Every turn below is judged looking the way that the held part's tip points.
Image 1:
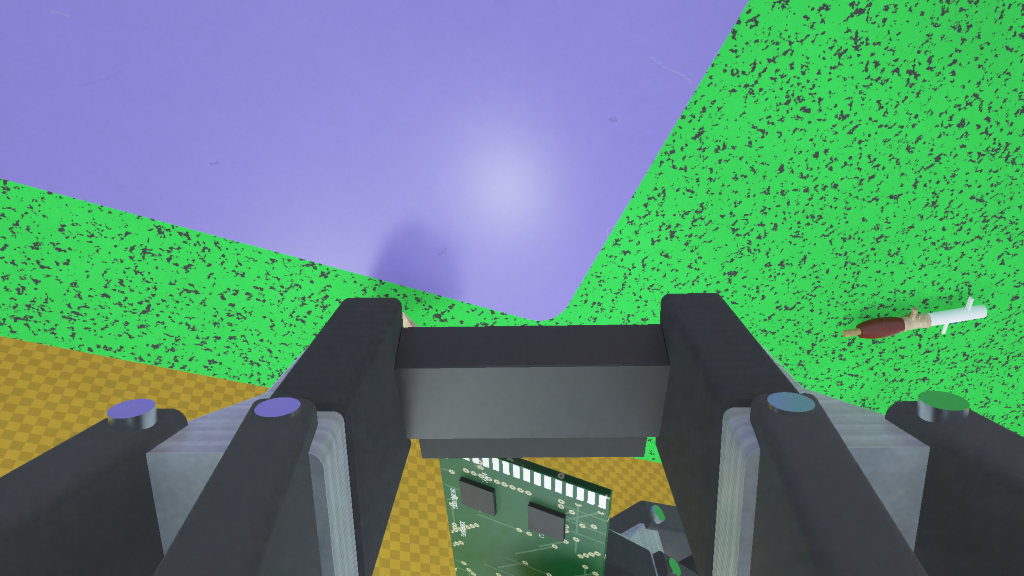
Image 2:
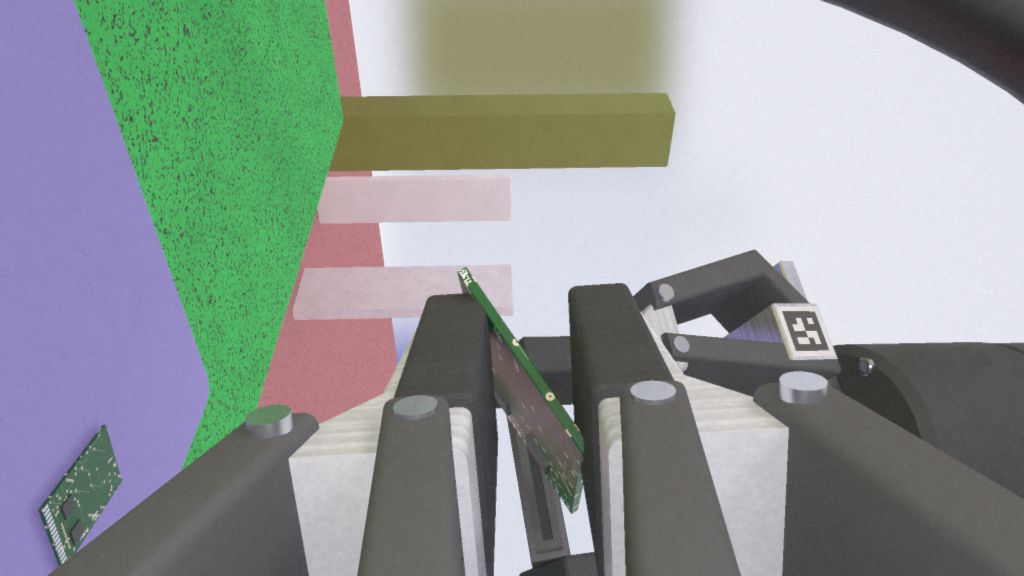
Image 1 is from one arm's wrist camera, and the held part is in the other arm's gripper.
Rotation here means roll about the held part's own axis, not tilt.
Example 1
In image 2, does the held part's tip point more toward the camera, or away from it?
away

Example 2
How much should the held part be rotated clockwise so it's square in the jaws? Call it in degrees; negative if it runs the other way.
29.7
